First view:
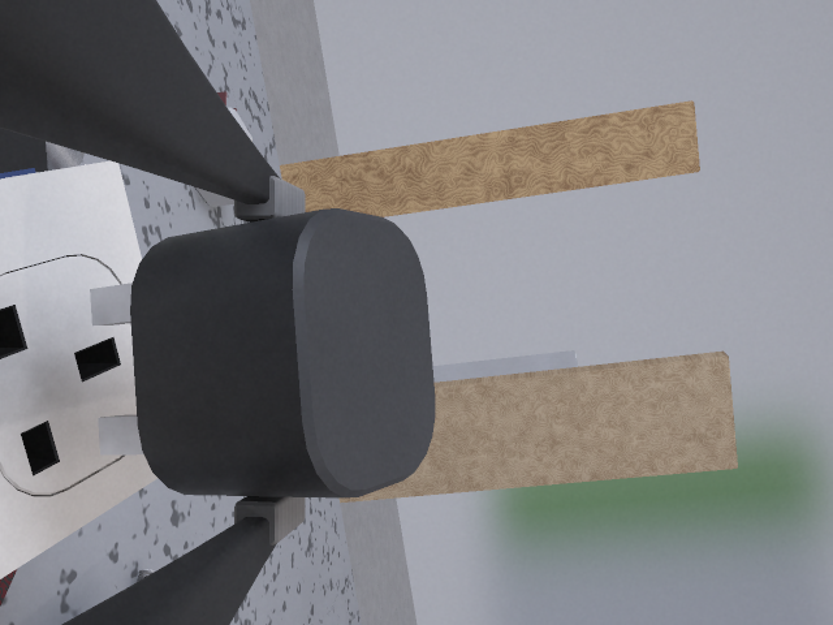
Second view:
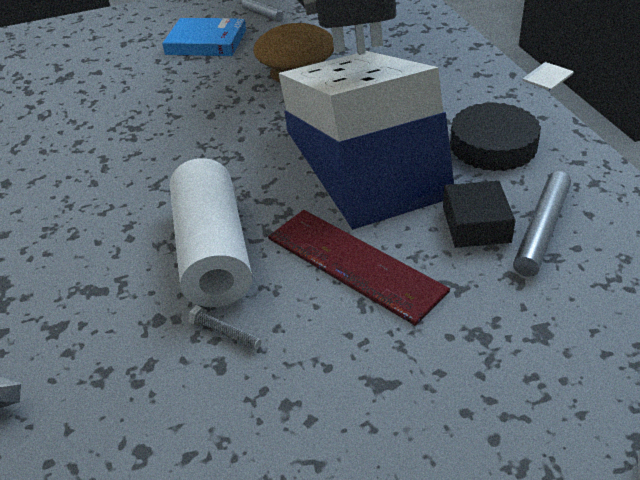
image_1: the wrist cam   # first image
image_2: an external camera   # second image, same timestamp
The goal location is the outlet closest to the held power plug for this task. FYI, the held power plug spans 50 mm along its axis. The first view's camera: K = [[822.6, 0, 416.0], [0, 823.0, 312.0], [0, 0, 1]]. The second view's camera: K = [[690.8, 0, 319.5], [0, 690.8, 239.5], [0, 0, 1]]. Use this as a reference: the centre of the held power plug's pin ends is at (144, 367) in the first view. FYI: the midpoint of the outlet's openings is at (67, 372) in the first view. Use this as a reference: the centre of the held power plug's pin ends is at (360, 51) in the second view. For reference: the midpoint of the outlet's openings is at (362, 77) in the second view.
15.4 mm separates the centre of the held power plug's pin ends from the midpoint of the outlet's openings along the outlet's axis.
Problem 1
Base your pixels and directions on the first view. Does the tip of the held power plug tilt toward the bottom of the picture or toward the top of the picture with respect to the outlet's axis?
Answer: down
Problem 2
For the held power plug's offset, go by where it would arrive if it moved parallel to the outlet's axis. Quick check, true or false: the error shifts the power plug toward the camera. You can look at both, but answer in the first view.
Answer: False
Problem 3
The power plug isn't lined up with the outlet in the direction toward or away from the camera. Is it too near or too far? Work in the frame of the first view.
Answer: Too far
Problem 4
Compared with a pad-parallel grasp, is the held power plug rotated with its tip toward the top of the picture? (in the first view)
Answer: no
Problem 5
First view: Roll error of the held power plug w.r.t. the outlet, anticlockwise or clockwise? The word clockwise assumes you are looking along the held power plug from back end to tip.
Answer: clockwise
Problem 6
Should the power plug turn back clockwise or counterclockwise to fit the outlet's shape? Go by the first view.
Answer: counterclockwise
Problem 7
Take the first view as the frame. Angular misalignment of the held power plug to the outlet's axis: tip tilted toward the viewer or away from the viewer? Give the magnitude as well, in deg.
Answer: 0°
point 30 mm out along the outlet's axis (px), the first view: (187, 373)
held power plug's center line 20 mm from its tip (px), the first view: (228, 361)
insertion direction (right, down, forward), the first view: [-0.88, 0.03, 0.47]
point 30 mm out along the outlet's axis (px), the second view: (354, 24)
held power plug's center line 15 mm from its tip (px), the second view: (357, 24)
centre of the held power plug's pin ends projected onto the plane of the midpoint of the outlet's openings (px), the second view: (364, 78)
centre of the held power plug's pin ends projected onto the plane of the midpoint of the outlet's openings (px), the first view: (86, 367)
